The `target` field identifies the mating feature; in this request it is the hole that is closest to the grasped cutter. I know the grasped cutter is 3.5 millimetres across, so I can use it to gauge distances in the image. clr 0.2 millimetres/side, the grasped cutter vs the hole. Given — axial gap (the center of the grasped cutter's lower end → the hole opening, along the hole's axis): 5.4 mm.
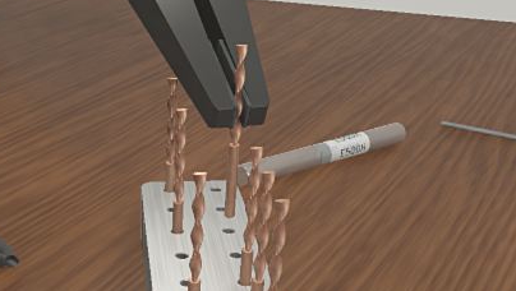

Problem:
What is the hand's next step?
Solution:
It's lined up and straight, so slide it straight in.
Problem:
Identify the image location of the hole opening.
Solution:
(228,230)
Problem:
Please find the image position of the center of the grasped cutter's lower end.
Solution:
(229,216)
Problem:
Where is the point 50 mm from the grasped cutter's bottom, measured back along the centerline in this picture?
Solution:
(239,71)
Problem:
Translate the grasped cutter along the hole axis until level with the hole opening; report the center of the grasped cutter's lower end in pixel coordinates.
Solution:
(228,230)
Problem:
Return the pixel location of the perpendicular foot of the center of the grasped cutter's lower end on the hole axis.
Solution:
(229,216)
